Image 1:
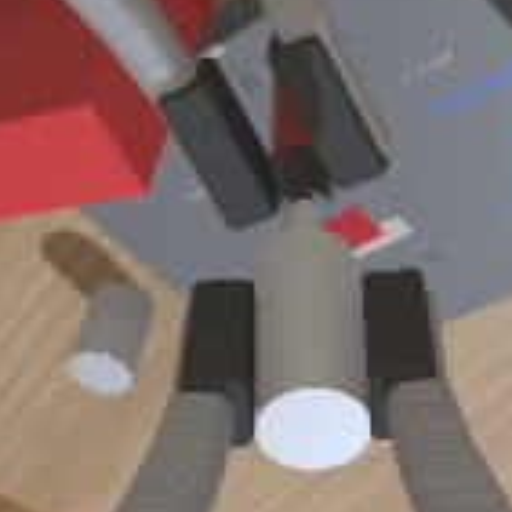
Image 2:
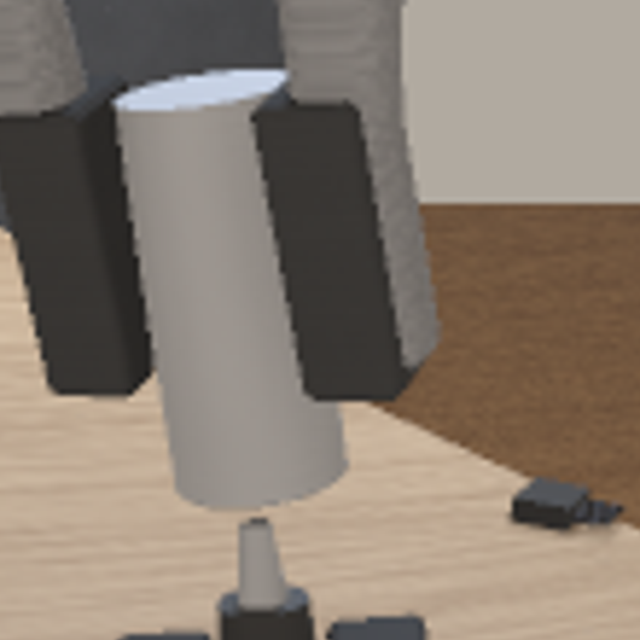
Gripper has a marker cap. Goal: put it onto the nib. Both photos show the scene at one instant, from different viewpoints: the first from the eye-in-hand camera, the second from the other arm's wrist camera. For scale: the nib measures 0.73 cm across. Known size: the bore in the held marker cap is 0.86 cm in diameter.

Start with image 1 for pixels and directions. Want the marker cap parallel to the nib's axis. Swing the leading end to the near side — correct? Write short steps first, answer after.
If it were straight, the marker cap would be seen about 43° from end-on
It's seen about 38° from end-on
Its tail end leans 43 - 38 = 5° to the near side, so its leading end points to the far side
Answer: yes
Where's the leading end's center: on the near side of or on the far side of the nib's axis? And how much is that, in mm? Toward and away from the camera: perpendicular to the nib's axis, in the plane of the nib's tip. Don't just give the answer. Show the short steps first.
Image 1: leading end at (306, 266), nib at (305, 240)
Image 2: leading end at (262, 478), nib at (255, 522)
Let g be the gap along the axis, d the offset away from image 1's camera, and s the offset to the right in image 1
s ≈ 0.1 mm
In image 1 it looks 3.1 mm out along the axis: 0.67 g + 0.75 d = 3.1
In image 2 it looks 3.1 mm out along the axis: 0.95 g + 0.26 d + 0.14 s = 3.1
Solving: g = 2.8 mm, d = 1.6 mm
Answer: 1.6 mm to the far side
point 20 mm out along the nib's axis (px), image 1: (307, 360)
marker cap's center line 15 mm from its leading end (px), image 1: (310, 348)
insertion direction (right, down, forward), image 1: [-0.02, -0.54, 0.84]
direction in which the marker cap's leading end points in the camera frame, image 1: [-0.03, -0.47, 0.88]
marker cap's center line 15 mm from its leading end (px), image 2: (231, 274)
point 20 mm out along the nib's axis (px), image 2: (228, 243)
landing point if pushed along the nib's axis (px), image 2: (265, 515)
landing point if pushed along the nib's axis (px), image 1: (306, 251)
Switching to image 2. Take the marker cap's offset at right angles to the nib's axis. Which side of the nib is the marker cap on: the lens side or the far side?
the far side
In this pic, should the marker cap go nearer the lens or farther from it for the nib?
Nearer
